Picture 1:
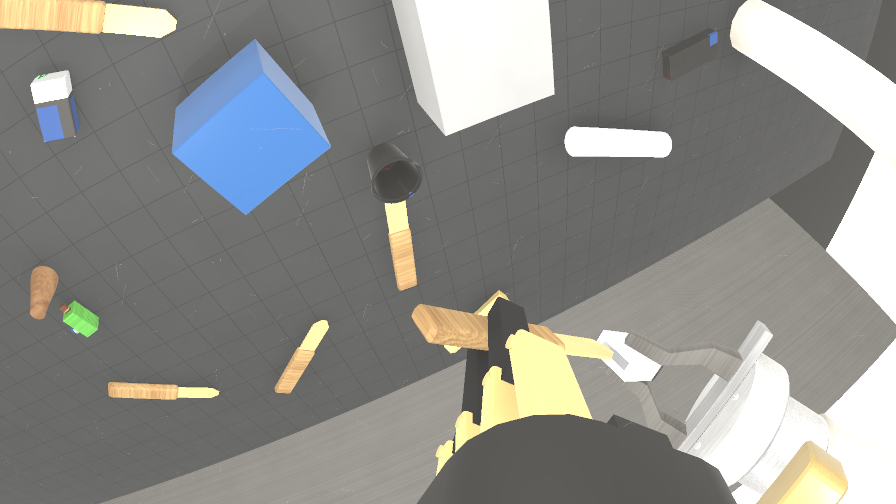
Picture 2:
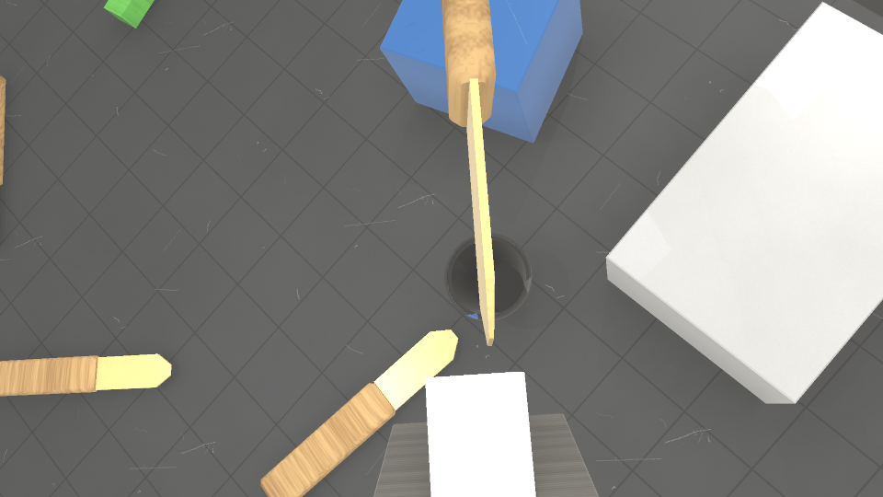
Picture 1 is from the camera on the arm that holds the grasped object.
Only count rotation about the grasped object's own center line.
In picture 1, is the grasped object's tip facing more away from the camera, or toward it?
Away
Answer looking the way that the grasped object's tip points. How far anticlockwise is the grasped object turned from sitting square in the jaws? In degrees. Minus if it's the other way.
+4
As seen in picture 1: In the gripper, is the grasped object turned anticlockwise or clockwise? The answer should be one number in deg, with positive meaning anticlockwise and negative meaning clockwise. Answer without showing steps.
+4
